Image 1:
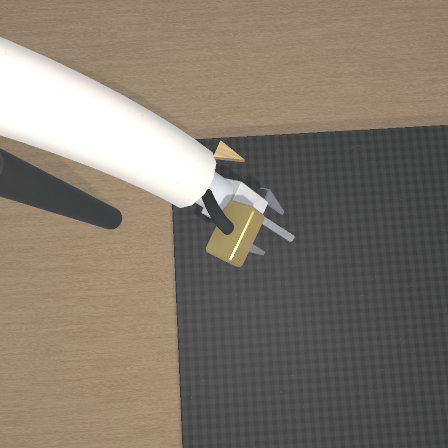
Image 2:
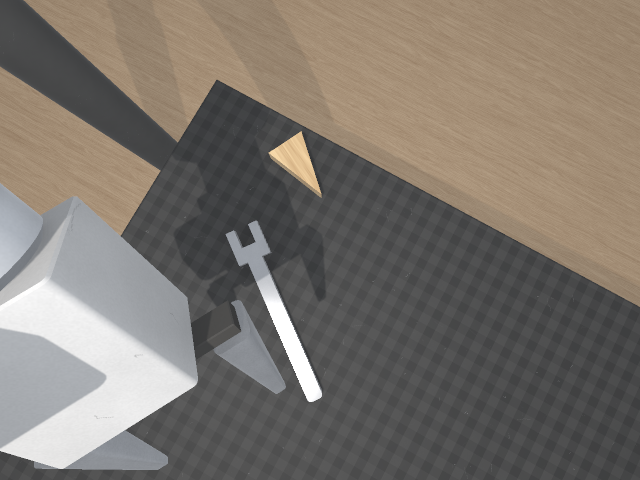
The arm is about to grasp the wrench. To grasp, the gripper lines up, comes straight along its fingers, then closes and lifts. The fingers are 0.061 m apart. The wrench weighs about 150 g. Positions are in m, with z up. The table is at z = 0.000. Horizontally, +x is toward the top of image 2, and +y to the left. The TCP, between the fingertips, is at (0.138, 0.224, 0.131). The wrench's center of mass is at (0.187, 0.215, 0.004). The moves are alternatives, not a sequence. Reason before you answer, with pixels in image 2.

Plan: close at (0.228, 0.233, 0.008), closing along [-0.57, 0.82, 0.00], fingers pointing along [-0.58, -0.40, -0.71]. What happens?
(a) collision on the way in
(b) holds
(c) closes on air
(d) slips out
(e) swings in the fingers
Open fingertips: (224, 276) and (283, 236)
Their height above the table: 0.008 m
Way in: clear.
The fingers overlap it by 0.003 m from their tips.
Width at the pads: 0.029 m
Once gripped, the pads press on it about 10° from head-on.
Weight: about 150 g
Center of mass: (274, 303)
The pads can hold that.
Answer: b

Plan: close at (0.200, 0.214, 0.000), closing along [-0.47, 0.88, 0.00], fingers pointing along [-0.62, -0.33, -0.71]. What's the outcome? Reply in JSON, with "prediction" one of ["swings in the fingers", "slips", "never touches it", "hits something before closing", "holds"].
Open fingertips: (244, 305) and (306, 272)
Their height above the table: 0.000 m
Way in: a finger hits the table at (309, 269).
Answer: {"prediction": "hits something before closing"}

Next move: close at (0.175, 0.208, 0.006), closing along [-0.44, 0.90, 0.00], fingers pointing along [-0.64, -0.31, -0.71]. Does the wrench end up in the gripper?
Open fingertips: (249, 334) and (313, 302)
Their height above the table: 0.006 m
Way in: clear.
The fingers overlap it by 0.004 m from their tips.
Width at the pads: 0.012 m
Once gripped, the pads press on it head-on.
Weight: about 150 g
Center of mass: (274, 303)
The pads can hold that.
Answer: Yes
